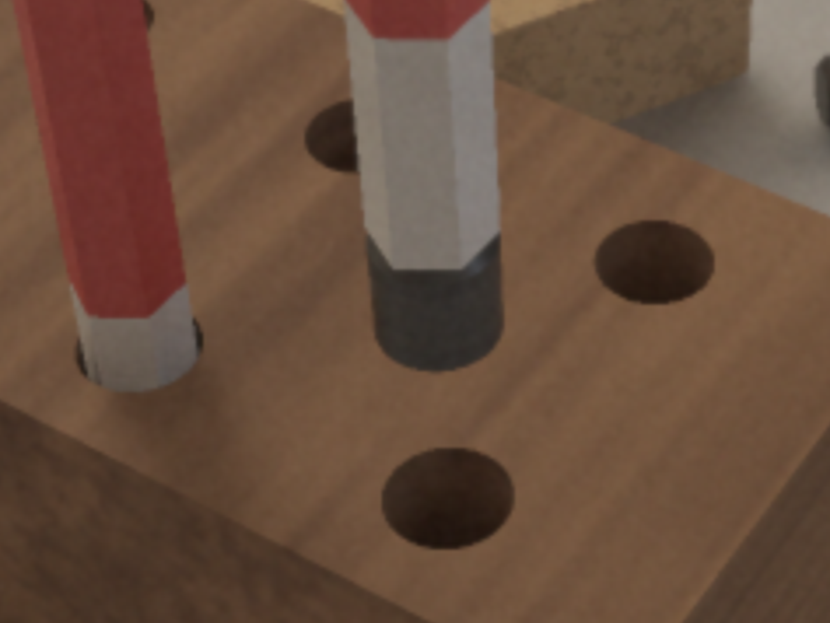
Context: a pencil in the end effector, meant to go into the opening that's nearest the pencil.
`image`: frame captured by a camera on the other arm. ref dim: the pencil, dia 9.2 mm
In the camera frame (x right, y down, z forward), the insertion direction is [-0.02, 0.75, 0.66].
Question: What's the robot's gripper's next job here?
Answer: It's lined up and straight, so slide it straight in.
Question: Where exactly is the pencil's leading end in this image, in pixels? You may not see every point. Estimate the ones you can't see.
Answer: (439, 334)
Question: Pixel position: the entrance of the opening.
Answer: (448, 497)
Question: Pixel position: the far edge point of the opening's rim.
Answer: (444, 447)
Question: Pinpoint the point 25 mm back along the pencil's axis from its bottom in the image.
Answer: (421, 62)
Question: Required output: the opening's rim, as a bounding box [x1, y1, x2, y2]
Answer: [381, 447, 514, 549]
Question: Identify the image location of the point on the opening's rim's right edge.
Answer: (514, 492)
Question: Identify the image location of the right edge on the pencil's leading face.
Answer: (490, 330)
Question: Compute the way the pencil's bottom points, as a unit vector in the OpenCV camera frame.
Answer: [-0.02, 0.75, 0.66]
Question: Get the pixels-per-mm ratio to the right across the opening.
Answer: 13.4
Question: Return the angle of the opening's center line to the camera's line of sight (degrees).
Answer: 40.5°
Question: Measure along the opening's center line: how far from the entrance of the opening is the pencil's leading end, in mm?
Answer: 17.5 mm
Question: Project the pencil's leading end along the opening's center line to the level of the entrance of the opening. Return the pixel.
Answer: (450, 496)
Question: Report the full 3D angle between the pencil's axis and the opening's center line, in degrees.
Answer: 0.3°
